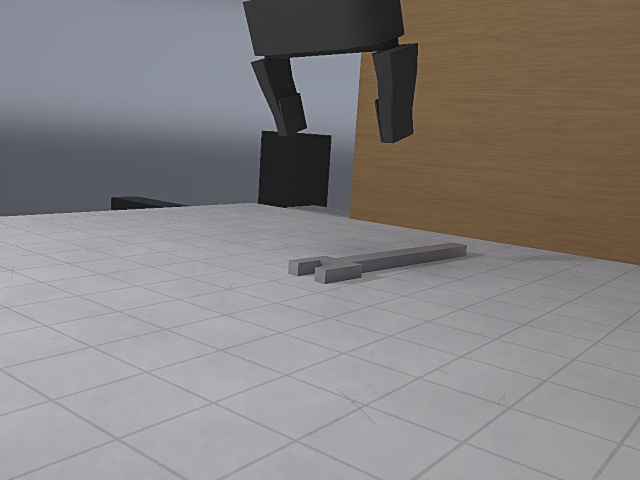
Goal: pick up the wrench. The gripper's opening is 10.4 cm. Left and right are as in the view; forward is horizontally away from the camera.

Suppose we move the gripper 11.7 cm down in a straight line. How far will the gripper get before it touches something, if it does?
About 10.9 cm
